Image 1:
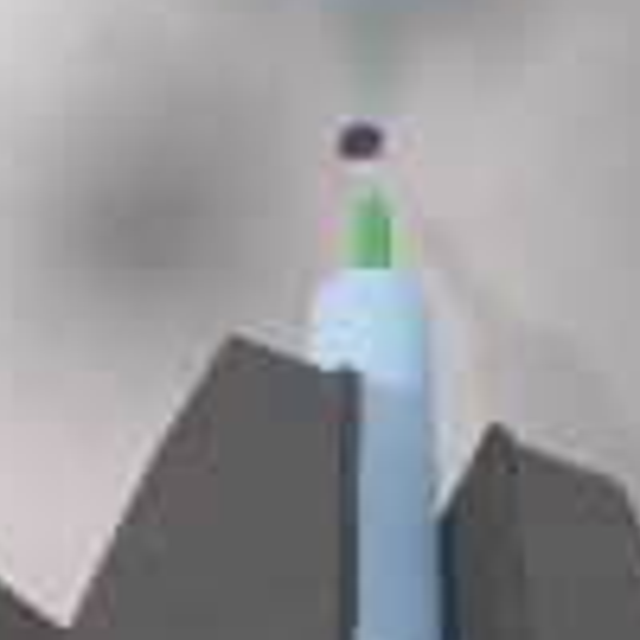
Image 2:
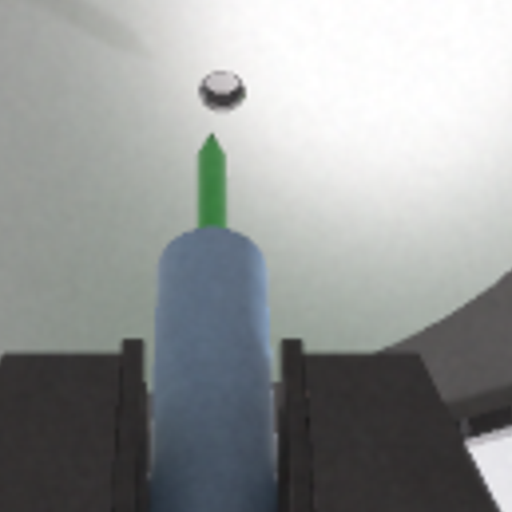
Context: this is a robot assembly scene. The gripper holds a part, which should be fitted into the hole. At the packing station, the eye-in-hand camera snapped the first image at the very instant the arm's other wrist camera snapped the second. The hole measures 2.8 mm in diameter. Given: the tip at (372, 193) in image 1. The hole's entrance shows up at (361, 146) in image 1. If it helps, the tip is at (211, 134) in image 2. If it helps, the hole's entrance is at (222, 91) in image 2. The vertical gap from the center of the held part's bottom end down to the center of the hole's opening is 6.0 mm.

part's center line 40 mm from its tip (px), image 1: (368, 554)
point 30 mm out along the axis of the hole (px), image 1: (356, 383)
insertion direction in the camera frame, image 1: [0.03, -0.47, 0.88]
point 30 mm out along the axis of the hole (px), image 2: (226, 346)
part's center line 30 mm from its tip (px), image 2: (213, 411)
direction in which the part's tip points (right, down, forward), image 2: [-0.07, -0.66, 0.75]
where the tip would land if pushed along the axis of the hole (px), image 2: (211, 91)
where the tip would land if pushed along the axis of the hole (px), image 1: (373, 151)
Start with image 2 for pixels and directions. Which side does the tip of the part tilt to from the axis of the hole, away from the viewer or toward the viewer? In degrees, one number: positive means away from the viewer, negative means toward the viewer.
0.0
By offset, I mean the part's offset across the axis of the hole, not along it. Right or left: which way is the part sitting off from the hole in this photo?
left
